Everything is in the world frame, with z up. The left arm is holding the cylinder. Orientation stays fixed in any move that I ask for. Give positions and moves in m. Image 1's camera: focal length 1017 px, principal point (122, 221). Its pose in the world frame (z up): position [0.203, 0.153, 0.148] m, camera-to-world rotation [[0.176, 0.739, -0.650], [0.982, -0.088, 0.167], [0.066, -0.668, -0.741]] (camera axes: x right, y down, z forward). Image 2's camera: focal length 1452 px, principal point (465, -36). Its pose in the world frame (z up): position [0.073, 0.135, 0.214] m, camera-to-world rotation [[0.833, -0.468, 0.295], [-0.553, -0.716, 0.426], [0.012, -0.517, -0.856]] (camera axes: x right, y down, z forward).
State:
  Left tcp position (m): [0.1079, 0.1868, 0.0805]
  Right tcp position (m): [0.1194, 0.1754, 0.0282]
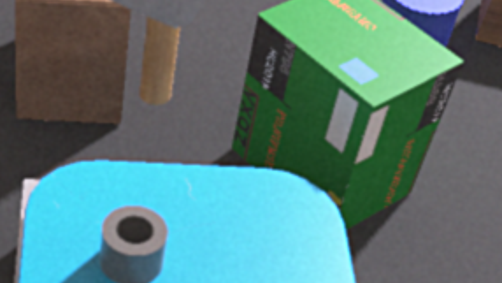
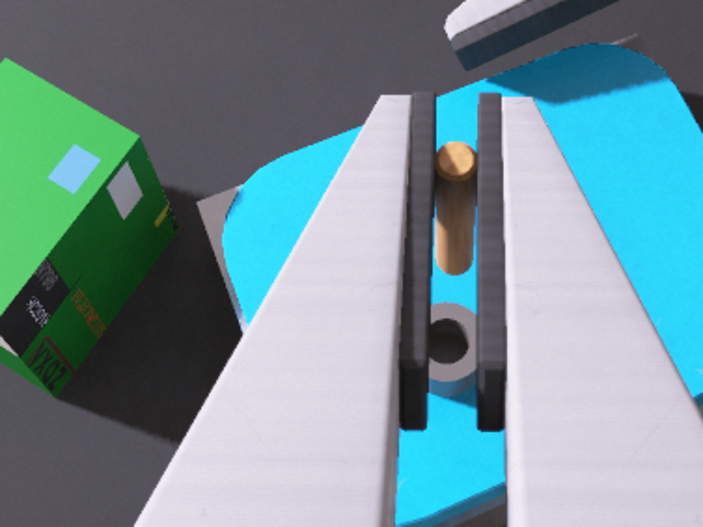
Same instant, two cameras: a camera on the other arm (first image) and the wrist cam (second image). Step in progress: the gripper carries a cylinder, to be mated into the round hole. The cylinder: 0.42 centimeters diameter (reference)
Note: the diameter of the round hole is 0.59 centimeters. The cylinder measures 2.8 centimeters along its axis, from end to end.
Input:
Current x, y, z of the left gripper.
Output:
[0.1079, 0.1868, 0.0805]
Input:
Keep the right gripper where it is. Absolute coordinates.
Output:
[0.1194, 0.1754, 0.0282]
